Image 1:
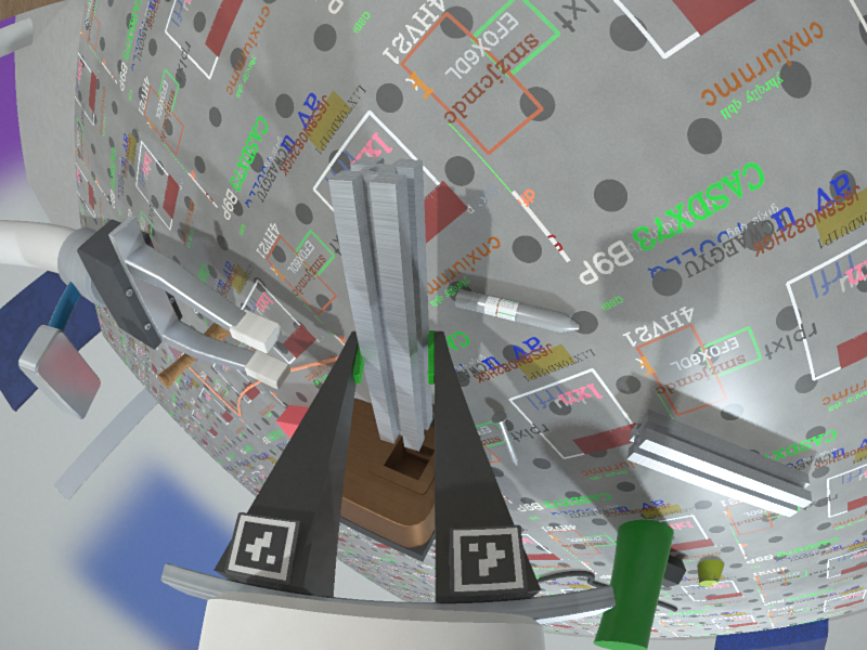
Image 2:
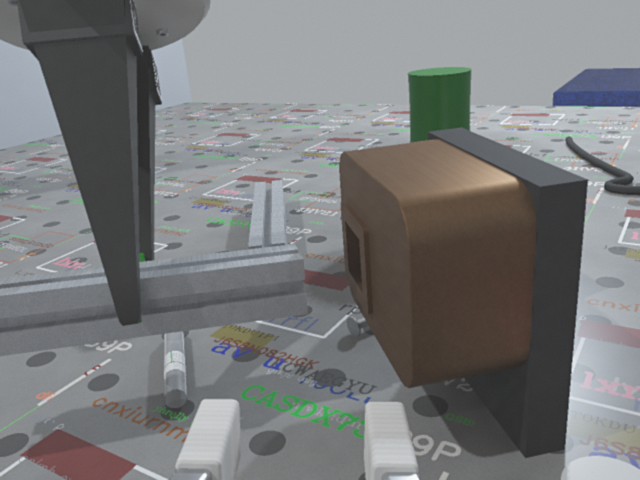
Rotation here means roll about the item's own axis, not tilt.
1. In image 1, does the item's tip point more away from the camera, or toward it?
away
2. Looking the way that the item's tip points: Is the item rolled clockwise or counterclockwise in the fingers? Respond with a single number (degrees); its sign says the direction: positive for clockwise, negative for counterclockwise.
19
